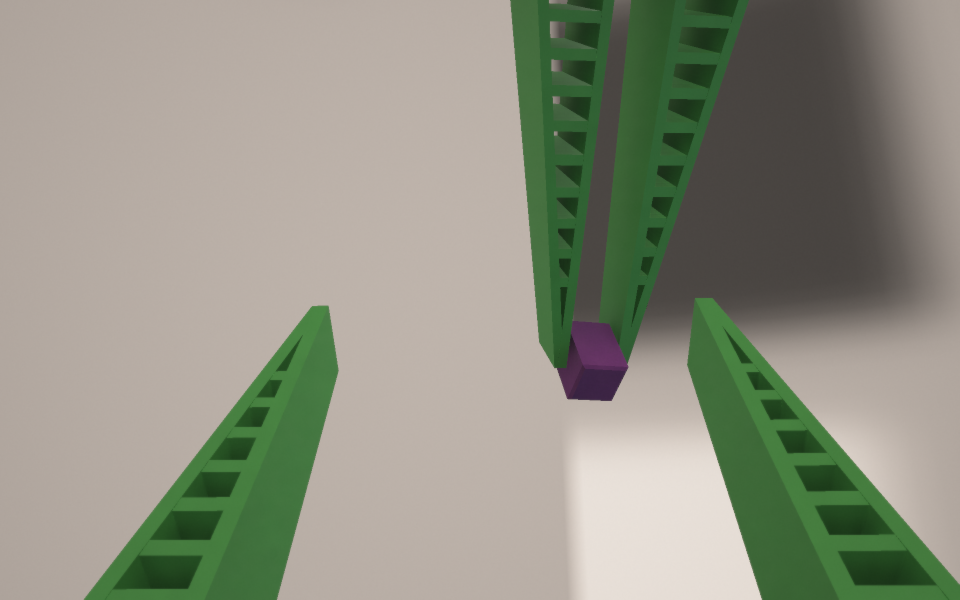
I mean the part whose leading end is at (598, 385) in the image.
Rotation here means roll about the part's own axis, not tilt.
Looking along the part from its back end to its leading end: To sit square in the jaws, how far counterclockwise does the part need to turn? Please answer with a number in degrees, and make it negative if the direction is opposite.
-8
